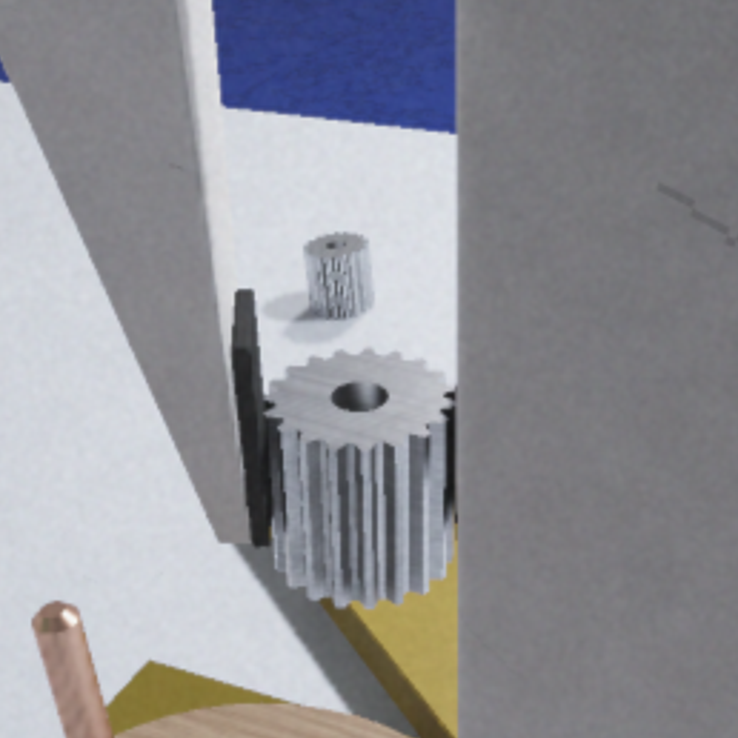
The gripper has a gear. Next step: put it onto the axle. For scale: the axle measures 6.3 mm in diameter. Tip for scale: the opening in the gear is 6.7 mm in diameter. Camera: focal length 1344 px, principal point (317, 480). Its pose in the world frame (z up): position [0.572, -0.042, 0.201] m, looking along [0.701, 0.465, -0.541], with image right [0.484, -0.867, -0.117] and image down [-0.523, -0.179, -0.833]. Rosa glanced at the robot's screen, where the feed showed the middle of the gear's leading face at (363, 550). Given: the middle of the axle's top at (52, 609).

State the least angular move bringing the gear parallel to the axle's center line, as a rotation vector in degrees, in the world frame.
[-5, 0, 0]

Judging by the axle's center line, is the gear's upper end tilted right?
Yes

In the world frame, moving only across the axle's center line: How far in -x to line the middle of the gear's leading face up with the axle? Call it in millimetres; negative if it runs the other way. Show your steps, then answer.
Move right ≈ -39.7 mm, along [0.64, -0.77, 0.00]
Move away from the camera ≈ 6.4 mm, along [0.77, 0.64, 0.00]
x: -39.7 × 0.64 + 6.4 × 0.77 = -20.5 mm
Final answer: +20.5

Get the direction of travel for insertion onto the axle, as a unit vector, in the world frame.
[0.00, 0.00, -1.00]

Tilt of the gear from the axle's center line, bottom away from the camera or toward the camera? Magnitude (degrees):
Away, 3 degrees

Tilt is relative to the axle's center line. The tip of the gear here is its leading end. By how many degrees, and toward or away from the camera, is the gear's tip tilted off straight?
3 degrees, away from the camera.

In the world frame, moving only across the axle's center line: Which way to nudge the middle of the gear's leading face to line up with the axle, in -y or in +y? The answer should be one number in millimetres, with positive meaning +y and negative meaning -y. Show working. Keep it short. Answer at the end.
Move right ≈ -39.7 mm, along [0.64, -0.77, 0.00]
Move away from the camera ≈ 6.4 mm, along [0.77, 0.64, 0.00]
y: -39.7 × -0.77 + 6.4 × 0.64 = 34.7 mm
Final answer: +34.7

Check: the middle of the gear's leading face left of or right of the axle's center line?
Right

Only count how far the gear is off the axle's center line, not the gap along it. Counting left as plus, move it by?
39.7 mm

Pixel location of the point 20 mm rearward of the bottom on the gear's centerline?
(360, 415)

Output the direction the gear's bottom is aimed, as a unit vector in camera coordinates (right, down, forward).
[0.04, 0.81, 0.58]

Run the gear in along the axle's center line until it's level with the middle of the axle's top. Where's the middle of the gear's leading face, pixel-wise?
(366, 574)

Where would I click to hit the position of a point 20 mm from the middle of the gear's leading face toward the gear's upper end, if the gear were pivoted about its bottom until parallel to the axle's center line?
(346, 412)
